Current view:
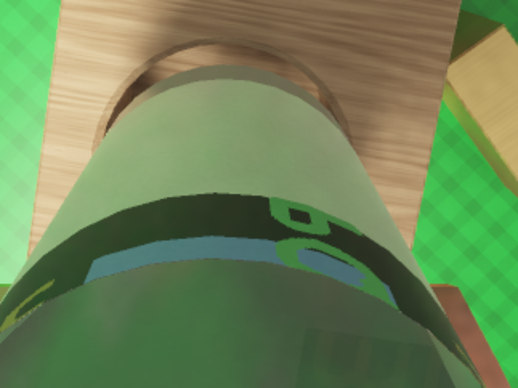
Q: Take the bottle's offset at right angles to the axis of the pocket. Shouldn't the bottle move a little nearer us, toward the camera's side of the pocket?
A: Yes
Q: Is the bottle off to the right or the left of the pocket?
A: It's off to the right.
